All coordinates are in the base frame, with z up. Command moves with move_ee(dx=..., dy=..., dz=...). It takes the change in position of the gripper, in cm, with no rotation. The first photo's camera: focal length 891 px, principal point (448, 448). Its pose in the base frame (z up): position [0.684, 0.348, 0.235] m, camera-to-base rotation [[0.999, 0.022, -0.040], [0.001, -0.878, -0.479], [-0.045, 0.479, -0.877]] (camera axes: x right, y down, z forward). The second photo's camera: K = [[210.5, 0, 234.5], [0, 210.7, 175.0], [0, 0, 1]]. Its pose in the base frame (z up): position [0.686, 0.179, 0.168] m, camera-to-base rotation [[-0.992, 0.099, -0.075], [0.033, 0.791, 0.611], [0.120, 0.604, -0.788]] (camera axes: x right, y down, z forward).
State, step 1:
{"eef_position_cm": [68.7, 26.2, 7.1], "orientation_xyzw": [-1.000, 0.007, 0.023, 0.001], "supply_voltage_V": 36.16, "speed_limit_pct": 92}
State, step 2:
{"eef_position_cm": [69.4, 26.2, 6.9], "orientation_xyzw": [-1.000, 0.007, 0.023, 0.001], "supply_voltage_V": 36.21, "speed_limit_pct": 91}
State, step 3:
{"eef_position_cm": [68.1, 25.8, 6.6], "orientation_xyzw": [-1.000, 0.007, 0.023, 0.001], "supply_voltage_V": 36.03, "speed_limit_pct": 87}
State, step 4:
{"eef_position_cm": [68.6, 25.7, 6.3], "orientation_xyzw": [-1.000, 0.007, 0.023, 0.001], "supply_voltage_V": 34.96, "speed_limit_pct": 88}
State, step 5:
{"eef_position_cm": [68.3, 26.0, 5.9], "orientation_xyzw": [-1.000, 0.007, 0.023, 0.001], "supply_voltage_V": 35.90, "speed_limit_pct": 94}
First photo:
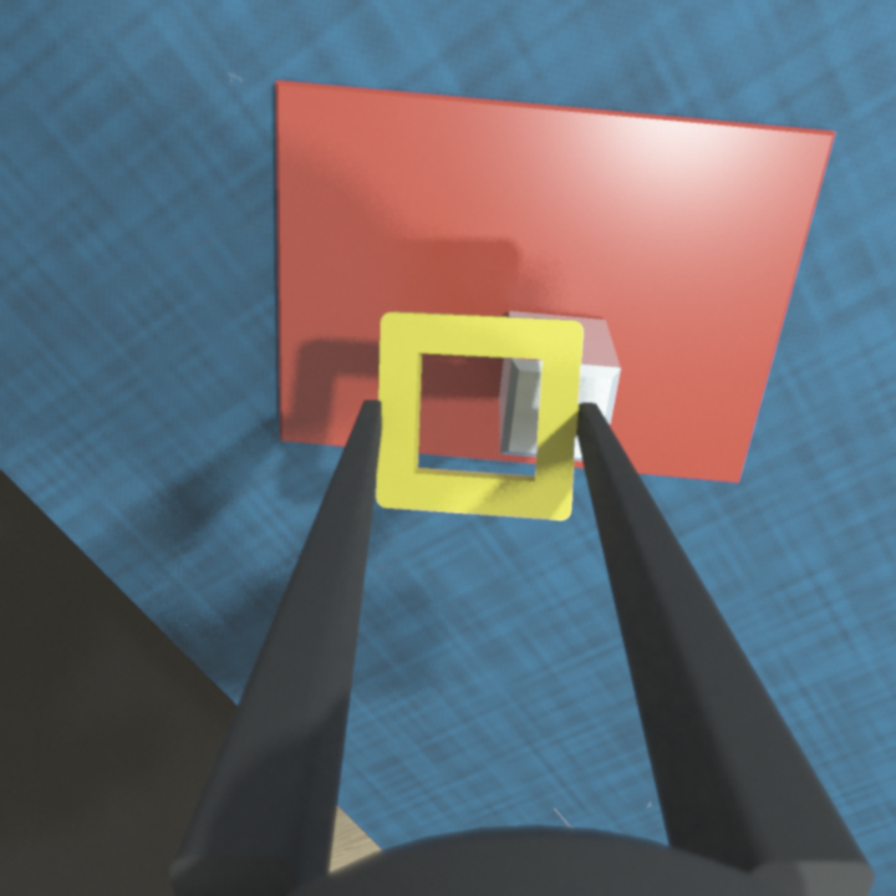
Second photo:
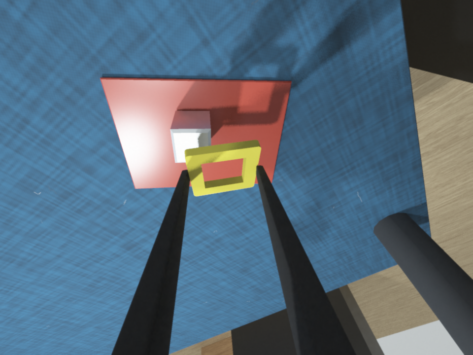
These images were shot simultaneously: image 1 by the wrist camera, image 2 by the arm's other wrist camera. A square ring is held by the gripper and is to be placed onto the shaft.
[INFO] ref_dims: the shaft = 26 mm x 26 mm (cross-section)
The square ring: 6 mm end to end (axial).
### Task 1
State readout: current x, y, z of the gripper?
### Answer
[68.3, 26.0, 5.9]
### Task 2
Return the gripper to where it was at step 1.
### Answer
move_ee(dx=0.4, dy=0.2, dz=1.2)
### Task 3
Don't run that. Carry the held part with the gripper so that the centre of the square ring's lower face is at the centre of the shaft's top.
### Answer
move_ee(dx=1.9, dy=-0.8, dz=-1.5)
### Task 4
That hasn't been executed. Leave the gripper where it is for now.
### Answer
move_ee(dx=0.0, dy=0.0, dz=0.0)
